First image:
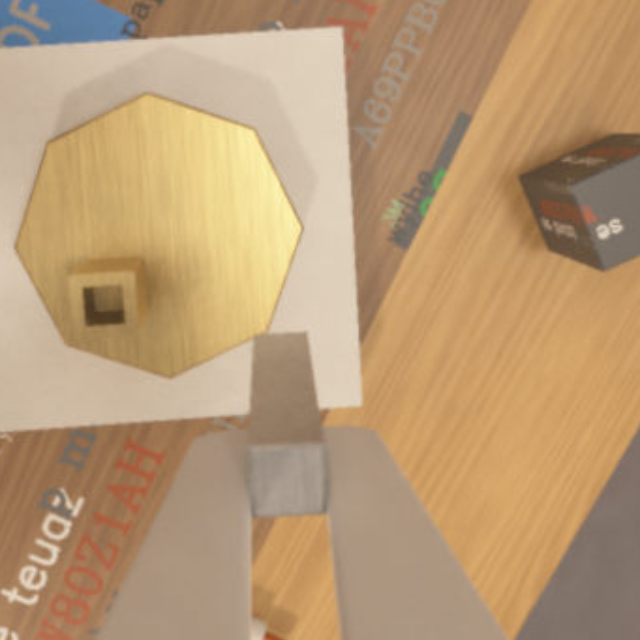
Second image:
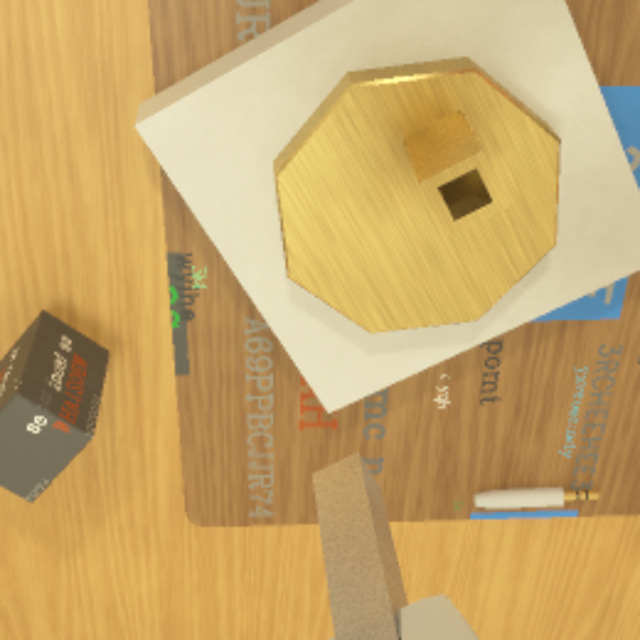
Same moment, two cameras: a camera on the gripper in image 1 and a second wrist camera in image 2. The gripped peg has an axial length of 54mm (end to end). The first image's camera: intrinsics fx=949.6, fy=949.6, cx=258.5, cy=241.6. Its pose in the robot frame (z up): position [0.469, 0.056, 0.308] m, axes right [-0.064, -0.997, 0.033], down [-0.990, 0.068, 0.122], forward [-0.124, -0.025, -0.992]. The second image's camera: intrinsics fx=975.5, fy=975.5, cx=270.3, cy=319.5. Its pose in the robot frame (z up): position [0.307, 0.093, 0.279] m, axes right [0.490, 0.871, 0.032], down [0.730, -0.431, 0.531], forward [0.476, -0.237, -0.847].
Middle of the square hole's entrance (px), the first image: (103, 305)
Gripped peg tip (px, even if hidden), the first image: (281, 357)
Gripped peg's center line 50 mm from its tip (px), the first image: (286, 468)
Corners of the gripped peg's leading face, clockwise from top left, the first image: (256, 335), (304, 333), (306, 379), (259, 382)
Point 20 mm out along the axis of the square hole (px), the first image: (93, 320)
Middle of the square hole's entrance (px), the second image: (465, 194)
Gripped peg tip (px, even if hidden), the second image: (346, 479)
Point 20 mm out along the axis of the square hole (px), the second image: (482, 231)
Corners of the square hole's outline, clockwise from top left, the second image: (437, 187), (476, 167), (493, 201), (454, 221)
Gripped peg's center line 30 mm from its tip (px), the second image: (367, 591)
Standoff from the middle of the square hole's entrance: 78.6 mm
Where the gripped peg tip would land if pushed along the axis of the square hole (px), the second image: (316, 277)
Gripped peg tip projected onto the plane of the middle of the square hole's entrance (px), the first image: (264, 286)

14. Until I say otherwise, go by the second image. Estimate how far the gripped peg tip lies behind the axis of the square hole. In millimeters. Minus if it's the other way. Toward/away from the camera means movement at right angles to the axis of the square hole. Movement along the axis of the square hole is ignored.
10.5

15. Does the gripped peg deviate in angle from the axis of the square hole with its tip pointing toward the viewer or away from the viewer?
Away

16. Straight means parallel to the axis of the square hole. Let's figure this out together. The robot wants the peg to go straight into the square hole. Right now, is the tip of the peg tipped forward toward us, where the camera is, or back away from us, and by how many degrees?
Back away from us, 3 degrees.
